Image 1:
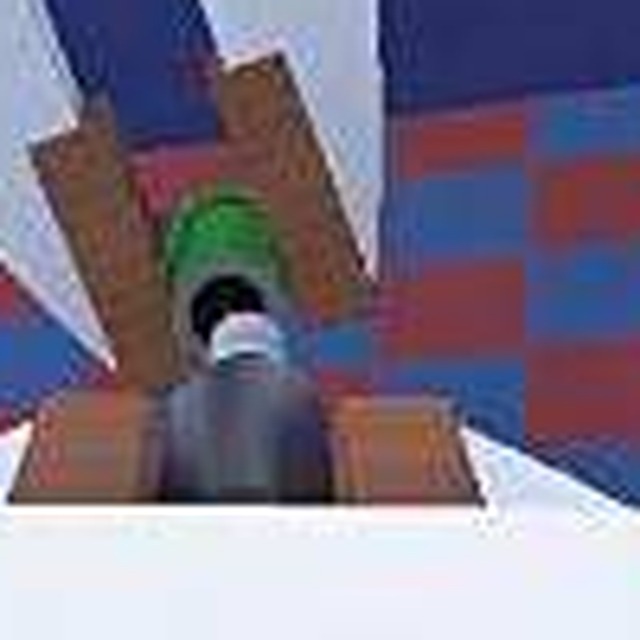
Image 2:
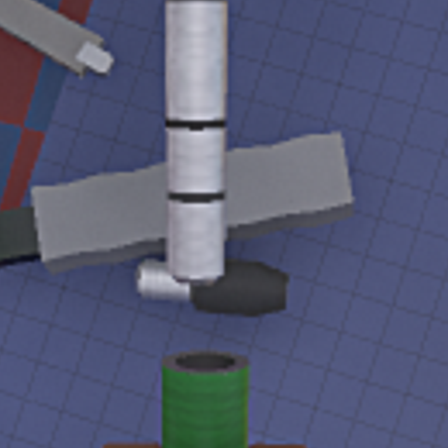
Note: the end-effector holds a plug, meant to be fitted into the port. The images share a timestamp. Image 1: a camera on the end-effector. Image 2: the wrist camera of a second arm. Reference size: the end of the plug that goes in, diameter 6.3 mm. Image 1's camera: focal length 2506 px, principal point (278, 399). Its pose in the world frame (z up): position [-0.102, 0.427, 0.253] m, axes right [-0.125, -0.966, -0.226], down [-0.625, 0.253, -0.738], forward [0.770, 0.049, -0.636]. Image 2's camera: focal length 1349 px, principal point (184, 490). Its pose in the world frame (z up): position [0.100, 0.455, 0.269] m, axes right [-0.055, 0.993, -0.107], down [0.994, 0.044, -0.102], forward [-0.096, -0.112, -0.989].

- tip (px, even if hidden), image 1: (247, 348)
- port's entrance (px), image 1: (228, 313)
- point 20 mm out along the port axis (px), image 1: (225, 361)
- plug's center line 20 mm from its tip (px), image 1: (247, 402)
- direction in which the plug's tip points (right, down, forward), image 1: [-0.01, -0.23, 0.97]
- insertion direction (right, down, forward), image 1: [-0.01, -0.23, 0.97]
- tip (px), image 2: (195, 280)
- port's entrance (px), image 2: (205, 362)
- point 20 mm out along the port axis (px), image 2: (206, 179)
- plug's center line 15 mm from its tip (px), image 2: (196, 141)
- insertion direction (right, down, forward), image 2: [0.00, 0.93, 0.36]
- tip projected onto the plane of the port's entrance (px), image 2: (195, 357)
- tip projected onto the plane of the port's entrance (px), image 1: (248, 327)

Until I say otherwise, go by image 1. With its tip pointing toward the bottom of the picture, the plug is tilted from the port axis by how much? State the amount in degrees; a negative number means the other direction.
0

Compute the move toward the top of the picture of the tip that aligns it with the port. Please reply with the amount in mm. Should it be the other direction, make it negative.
1

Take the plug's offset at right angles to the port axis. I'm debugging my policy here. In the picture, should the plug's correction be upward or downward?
Upward
